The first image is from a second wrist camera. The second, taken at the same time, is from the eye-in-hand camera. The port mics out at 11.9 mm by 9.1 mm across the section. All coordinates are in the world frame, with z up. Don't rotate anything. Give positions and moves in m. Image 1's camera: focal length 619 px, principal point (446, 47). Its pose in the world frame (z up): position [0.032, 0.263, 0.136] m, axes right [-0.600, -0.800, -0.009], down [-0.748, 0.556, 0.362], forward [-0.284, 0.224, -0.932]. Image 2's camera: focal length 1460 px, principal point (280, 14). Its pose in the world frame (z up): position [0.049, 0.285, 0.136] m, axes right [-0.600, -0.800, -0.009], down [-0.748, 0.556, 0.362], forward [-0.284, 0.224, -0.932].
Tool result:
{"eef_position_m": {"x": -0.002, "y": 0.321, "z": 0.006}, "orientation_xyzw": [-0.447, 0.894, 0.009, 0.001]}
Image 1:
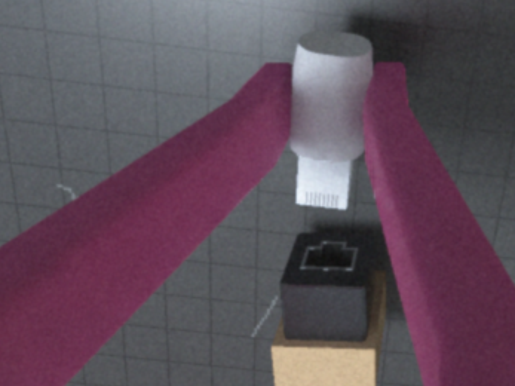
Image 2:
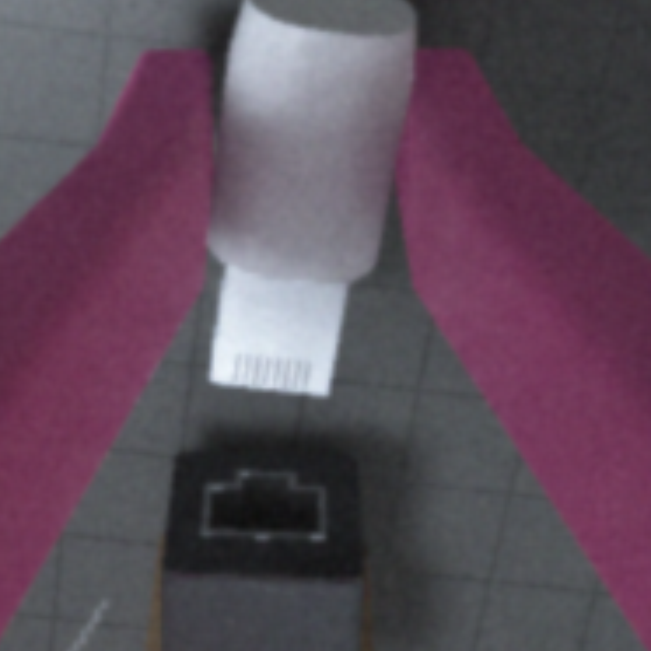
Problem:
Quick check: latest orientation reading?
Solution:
[-0.447, 0.894, 0.009, 0.001]
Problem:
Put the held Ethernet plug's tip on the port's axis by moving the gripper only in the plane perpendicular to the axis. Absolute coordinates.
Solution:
{"x": -0.002, "y": 0.321, "z": 0.003}
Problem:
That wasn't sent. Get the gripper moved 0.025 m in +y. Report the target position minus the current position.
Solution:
{"x": 0.000, "y": 0.025, "z": 0.000}
